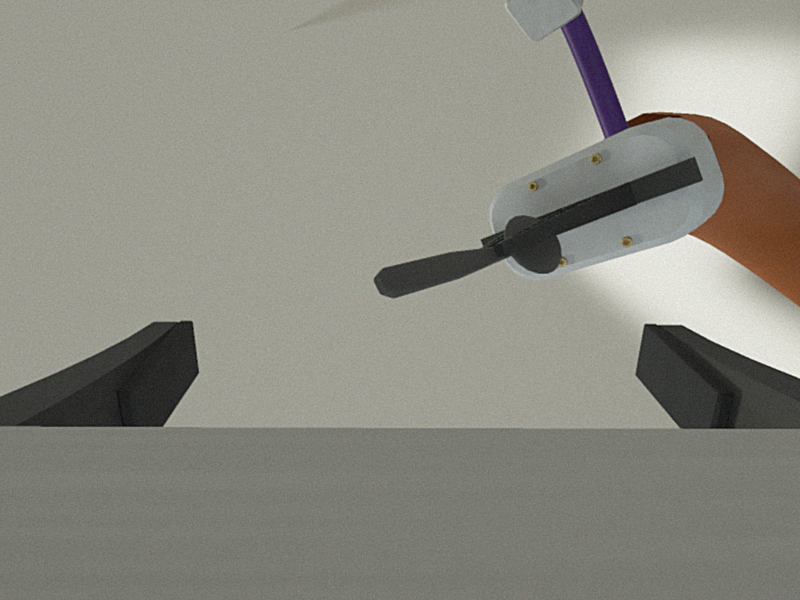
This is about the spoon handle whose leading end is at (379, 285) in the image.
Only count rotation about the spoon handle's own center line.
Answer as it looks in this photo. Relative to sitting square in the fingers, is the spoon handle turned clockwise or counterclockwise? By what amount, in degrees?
counterclockwise, 12 deg

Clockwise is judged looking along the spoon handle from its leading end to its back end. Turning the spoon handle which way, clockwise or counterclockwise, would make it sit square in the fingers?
clockwise

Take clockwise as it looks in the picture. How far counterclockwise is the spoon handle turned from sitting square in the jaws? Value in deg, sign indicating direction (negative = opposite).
12

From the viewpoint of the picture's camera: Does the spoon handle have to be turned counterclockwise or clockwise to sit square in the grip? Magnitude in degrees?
clockwise, 12 deg
